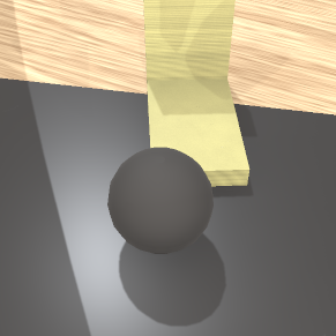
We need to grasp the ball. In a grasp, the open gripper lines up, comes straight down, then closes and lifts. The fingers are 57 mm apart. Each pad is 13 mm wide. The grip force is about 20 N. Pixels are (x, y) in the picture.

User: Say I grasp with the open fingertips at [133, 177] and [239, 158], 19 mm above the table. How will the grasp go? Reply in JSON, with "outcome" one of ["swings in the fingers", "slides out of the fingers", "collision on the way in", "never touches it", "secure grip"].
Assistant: {"outcome": "collision on the way in"}
